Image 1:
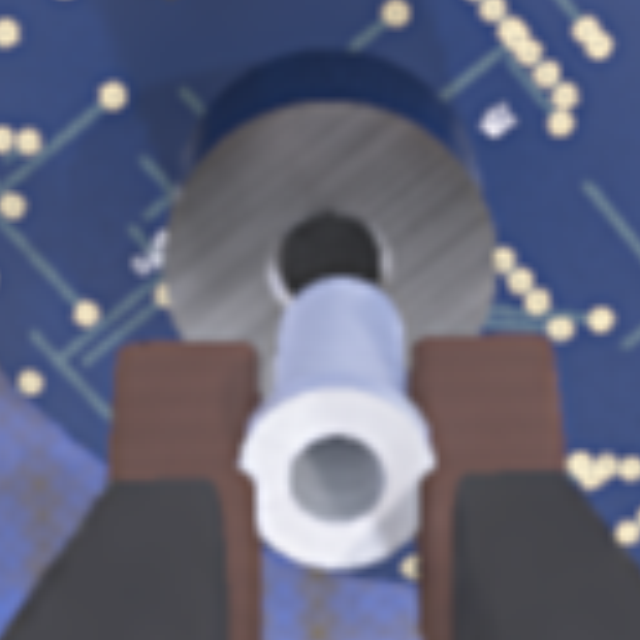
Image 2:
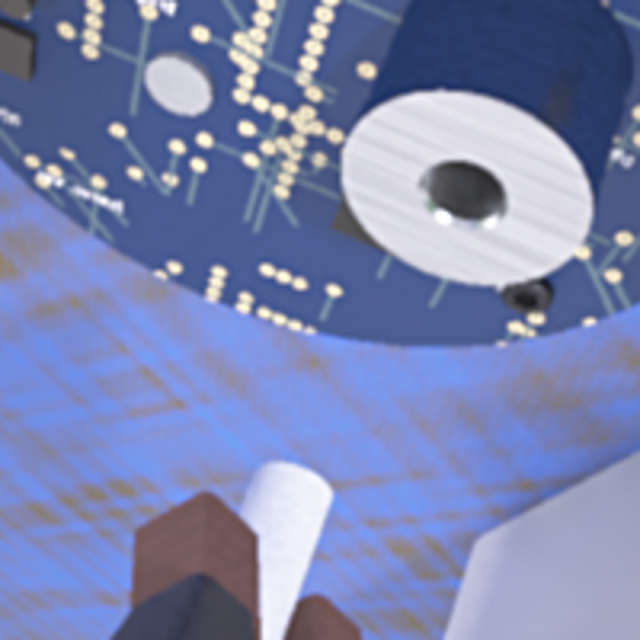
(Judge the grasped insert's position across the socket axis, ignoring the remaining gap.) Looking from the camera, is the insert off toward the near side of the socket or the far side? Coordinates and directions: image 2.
Far side

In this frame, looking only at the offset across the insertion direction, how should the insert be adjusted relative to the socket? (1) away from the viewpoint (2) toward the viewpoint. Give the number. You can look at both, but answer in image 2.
2

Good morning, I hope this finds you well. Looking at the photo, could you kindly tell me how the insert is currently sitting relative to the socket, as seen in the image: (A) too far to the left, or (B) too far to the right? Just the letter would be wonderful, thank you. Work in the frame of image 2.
A

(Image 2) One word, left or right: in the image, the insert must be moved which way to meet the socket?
right

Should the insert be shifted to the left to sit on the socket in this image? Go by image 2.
No
